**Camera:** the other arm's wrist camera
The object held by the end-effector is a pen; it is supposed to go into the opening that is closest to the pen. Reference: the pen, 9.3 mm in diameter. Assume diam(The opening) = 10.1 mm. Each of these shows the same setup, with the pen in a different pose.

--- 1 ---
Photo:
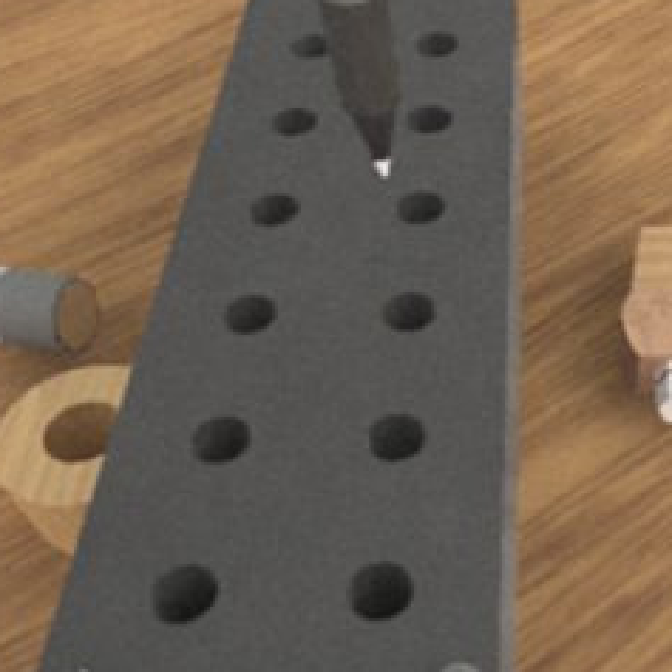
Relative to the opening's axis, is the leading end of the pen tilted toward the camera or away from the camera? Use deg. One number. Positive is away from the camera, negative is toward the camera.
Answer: 0
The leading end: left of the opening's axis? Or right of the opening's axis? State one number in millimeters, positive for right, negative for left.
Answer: 0

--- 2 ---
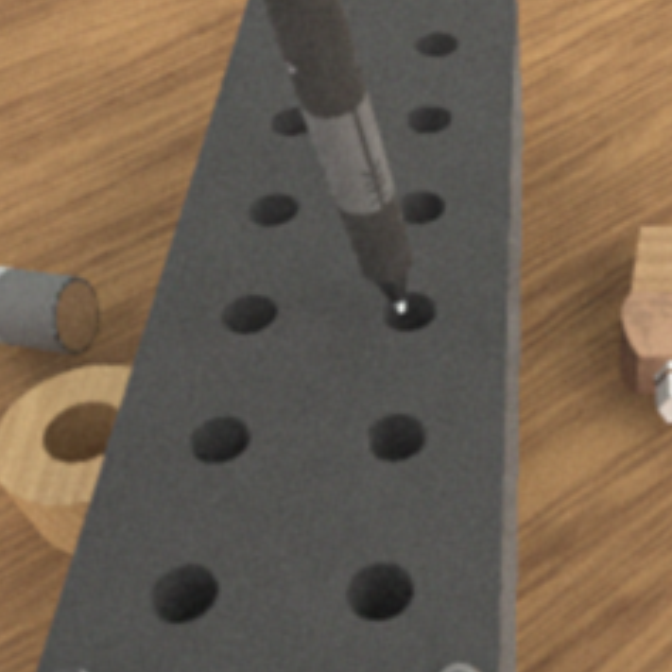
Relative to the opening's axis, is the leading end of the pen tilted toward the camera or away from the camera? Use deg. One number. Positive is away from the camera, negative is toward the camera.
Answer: 8
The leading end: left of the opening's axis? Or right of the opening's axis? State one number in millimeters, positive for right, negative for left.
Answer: -1
